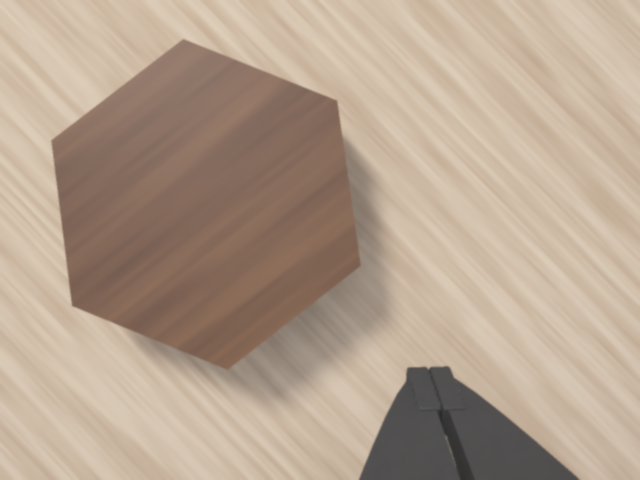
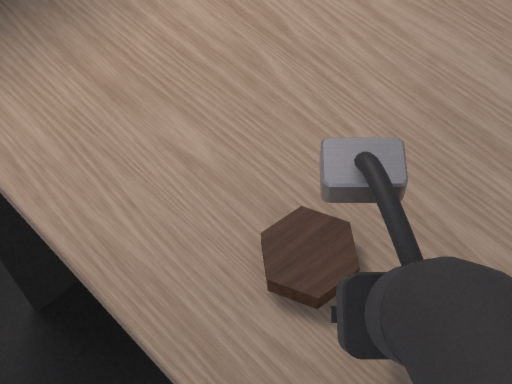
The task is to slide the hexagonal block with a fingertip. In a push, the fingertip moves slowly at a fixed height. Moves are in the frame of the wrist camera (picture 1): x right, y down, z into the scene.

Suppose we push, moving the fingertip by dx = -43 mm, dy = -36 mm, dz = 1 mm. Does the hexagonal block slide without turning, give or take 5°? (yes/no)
yes
